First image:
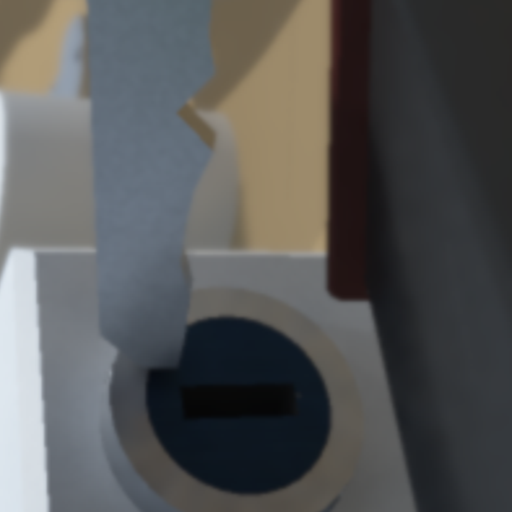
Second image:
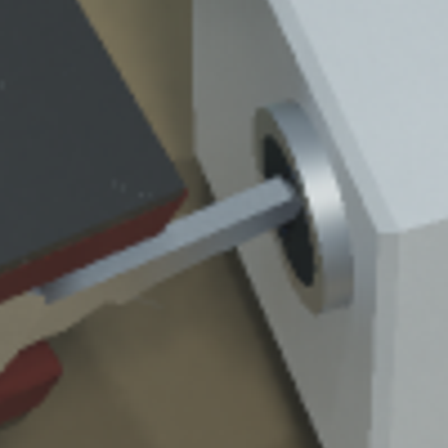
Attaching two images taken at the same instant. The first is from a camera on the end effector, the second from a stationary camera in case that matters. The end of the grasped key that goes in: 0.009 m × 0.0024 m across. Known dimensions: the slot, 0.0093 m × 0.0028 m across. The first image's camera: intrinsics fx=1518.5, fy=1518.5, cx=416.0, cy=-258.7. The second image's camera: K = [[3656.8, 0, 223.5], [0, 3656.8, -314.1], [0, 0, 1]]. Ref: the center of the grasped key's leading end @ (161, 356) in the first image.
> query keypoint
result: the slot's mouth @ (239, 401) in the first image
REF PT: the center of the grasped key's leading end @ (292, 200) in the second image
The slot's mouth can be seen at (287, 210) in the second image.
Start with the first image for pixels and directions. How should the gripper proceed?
Swing the grasped key's tail end 21° right and 9° towards the camera, pivoting on its leading end. Twist it 15° counterclockwise, as seen from its tail end. Move the grasped key 7 mm right. Then guide it straight in.
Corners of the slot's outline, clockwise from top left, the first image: (179, 386), (293, 383), (299, 416), (183, 419)
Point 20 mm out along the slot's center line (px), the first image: (321, 238)
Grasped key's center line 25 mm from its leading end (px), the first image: (154, 72)
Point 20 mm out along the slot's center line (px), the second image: (88, 267)
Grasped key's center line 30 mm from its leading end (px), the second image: (35, 312)
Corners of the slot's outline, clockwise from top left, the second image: (283, 169), (293, 191), (292, 251), (282, 229)
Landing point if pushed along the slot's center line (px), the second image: (300, 198)
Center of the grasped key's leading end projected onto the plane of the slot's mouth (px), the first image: (158, 363)

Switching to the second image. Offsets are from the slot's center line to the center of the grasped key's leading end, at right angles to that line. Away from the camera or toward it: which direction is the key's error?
Toward the camera.

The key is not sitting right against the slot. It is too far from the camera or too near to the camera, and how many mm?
Too near to the camera, by 7 mm.

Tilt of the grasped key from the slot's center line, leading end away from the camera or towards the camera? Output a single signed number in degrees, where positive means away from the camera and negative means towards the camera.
22

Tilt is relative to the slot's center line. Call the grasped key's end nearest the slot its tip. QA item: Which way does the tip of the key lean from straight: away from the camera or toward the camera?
The tip leans 22° away from the camera.
